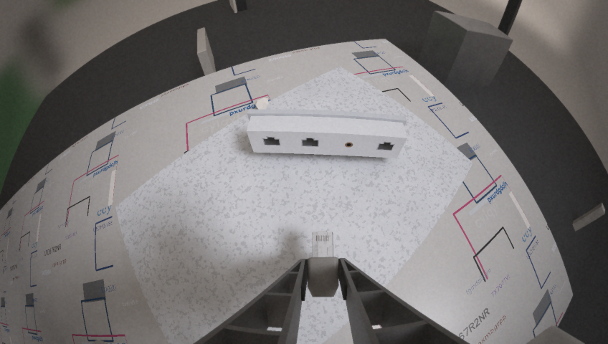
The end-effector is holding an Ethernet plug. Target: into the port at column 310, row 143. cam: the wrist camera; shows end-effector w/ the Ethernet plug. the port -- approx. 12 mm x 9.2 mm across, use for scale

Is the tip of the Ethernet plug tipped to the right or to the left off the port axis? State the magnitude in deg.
Left, 3 deg

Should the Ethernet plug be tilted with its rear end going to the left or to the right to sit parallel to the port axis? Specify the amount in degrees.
Left, 3 deg

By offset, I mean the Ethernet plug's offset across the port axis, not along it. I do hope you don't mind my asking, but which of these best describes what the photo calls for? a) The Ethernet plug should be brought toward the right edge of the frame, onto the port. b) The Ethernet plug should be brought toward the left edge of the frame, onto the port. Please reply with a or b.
b

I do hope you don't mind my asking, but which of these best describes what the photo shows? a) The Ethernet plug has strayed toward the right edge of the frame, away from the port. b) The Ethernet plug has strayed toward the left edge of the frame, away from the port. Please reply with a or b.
a

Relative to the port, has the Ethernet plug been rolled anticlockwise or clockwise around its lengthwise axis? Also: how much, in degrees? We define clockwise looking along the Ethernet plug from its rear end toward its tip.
Anticlockwise, 3 deg

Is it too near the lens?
Yes

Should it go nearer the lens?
No
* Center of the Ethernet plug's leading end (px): (322, 233)
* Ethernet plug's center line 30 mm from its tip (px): (323, 285)
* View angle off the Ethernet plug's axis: 75 deg
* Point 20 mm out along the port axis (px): (308, 164)
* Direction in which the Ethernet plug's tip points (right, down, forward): [0.01, -0.86, 0.52]
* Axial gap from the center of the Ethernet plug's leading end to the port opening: 71.6 mm
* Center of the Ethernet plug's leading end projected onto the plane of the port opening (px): (324, 136)
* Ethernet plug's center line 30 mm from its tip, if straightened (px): (320, 285)
